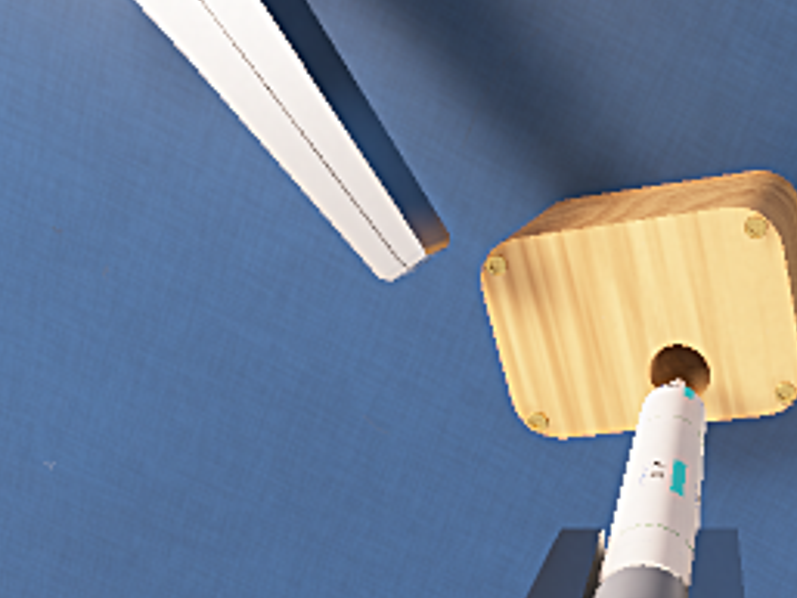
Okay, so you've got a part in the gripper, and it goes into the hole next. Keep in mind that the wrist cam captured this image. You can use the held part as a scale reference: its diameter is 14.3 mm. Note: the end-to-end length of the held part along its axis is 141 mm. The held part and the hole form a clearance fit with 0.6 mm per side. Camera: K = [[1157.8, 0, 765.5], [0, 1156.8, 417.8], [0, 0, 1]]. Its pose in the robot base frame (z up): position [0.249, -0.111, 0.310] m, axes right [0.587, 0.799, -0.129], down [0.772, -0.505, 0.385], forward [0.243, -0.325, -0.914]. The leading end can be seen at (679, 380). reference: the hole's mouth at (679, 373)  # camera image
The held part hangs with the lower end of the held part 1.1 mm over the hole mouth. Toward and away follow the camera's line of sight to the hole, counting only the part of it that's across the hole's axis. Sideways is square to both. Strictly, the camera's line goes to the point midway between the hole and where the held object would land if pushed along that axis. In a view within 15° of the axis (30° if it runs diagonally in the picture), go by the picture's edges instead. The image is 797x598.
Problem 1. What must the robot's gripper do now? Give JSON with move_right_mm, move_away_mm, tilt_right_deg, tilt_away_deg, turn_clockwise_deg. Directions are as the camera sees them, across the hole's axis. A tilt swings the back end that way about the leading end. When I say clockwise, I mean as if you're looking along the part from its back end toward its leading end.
{"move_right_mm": -0.6, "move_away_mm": -1.2, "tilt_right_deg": -5, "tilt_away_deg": 10, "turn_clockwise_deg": 0}
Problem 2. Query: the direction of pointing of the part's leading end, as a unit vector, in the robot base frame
[-0.01, -0.19, -0.98]
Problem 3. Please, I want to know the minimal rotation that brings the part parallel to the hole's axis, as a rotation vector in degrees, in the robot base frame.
[11, -1, 0]
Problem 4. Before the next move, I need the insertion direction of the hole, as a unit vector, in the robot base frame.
[0.00, 0.00, -1.00]
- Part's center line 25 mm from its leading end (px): (674, 408)
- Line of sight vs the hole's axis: 24°
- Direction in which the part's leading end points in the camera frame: [-0.03, -0.29, 0.96]
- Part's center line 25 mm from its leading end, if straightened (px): (657, 419)
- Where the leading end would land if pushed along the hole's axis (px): (680, 378)
